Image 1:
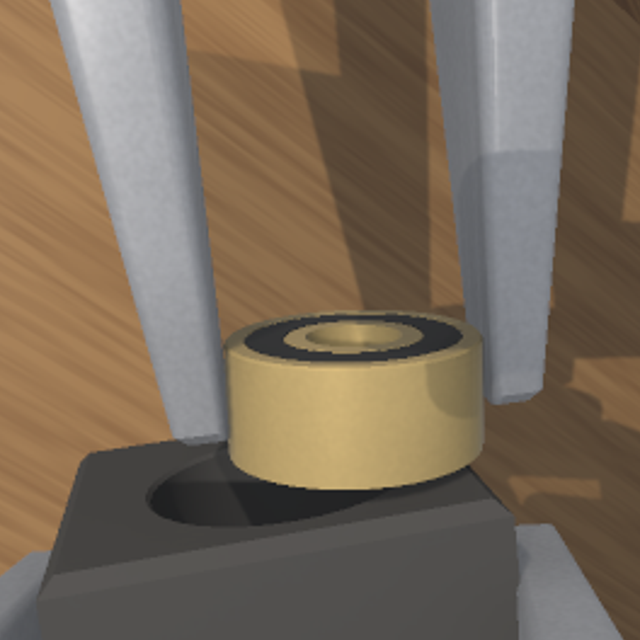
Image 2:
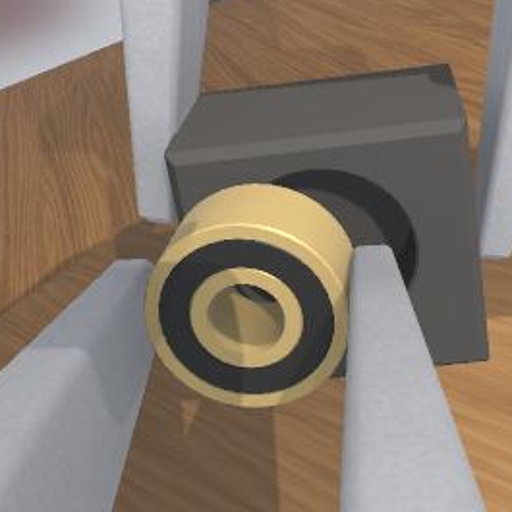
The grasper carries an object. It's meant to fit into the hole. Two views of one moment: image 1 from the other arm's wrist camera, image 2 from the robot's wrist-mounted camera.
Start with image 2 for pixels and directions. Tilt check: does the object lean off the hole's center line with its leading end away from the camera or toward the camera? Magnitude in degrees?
Away, 1°
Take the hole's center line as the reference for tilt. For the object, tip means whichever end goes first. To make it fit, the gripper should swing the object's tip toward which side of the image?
Left
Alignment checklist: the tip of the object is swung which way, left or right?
right
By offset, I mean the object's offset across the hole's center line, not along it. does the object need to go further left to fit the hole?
no
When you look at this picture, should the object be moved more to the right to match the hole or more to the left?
right
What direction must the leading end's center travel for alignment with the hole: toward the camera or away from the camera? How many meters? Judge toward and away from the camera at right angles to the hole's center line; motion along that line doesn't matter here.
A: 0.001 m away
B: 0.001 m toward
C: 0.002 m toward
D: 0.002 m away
C
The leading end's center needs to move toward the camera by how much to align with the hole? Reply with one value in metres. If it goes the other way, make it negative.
0.002
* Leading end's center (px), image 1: (356, 443)
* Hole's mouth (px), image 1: (281, 475)
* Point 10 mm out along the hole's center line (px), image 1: (270, 390)
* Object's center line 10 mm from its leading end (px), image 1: (354, 358)
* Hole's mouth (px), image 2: (321, 258)
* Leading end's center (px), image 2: (262, 271)
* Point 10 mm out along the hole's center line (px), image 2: (319, 295)
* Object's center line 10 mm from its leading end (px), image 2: (249, 308)
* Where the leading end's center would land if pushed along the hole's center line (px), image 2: (264, 262)
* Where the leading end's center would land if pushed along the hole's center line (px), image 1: (359, 463)
